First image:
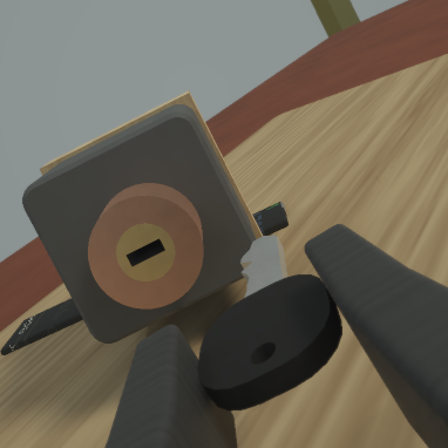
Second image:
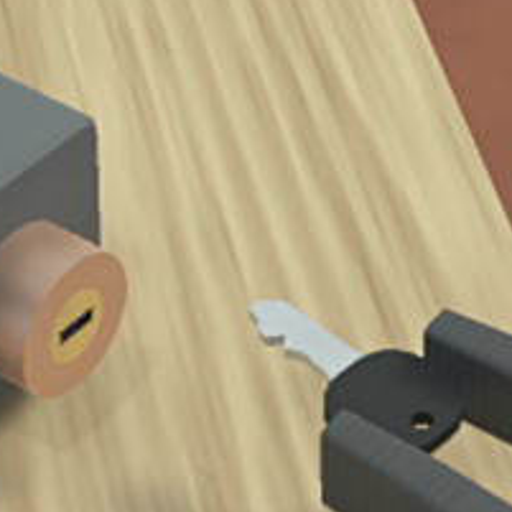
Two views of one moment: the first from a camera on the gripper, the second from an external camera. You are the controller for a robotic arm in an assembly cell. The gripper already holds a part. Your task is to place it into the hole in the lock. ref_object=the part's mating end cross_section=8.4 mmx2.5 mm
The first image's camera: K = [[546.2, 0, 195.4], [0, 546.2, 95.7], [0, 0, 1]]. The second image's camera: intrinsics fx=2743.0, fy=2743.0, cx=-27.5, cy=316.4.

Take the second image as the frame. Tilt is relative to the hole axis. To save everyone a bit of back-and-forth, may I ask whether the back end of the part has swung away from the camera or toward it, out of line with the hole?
Toward
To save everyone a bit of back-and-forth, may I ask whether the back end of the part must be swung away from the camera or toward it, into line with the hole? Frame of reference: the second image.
Away
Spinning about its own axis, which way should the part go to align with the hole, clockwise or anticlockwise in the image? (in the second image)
It should go clockwise.
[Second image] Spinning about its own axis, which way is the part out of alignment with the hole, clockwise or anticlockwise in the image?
It's out anticlockwise.
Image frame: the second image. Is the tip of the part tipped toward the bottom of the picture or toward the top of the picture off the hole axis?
up
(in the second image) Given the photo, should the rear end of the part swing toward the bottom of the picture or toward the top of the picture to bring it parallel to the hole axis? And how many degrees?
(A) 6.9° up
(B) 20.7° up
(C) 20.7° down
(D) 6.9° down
A
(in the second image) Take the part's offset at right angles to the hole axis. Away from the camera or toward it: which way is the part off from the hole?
away
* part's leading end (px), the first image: [261, 243]
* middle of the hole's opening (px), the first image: [145, 252]
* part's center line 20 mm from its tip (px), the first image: [264, 291]
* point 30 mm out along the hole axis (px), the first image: [133, 306]
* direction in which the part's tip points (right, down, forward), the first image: [0.09, -0.14, 0.99]
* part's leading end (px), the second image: [254, 309]
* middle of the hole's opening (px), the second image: [76, 326]
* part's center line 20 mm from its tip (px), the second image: [336, 366]
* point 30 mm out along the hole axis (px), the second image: [211, 399]
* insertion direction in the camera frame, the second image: [-0.75, -0.41, 0.53]
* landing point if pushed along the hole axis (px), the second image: [171, 266]
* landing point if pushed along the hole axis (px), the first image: [250, 218]
